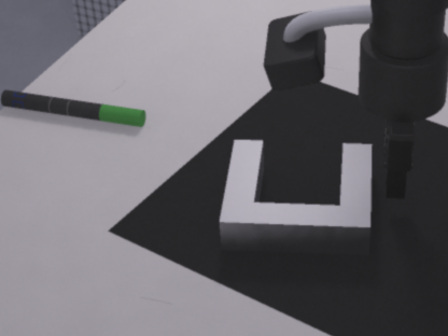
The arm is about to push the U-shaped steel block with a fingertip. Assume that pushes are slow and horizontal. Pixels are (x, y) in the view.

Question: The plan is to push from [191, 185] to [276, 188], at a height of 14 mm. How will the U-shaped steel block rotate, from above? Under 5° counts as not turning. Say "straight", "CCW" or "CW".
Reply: CW
